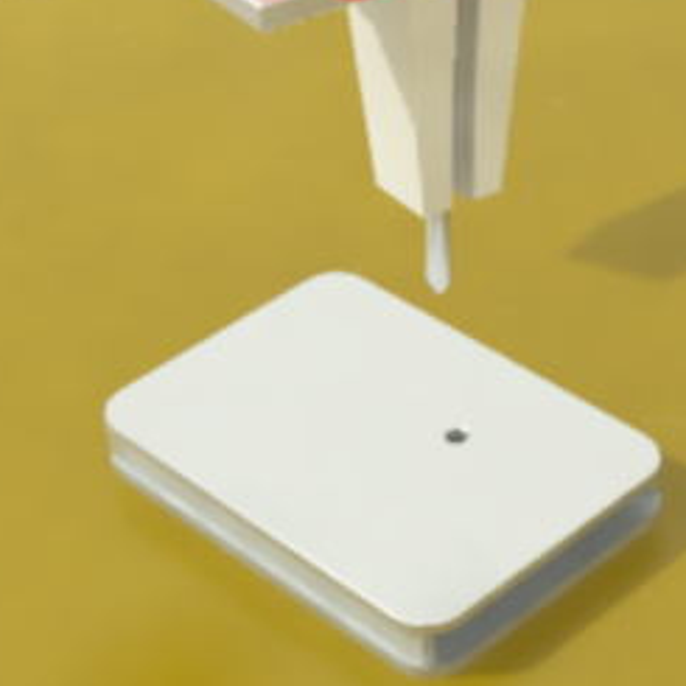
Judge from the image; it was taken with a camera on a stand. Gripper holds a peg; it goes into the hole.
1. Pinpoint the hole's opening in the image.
[456, 434]

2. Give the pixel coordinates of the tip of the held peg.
[440, 289]

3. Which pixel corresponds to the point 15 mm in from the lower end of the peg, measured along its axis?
[438, 229]

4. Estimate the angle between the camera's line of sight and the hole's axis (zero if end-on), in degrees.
51°

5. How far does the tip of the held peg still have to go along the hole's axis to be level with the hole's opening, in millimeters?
38.1 mm

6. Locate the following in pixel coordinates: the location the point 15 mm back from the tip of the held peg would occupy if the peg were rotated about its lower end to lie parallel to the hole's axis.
[436, 231]

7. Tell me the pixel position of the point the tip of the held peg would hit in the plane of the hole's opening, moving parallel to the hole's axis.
[448, 430]

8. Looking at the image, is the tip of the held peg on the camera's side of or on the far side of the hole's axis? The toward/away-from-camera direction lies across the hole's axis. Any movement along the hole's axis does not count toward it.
far side
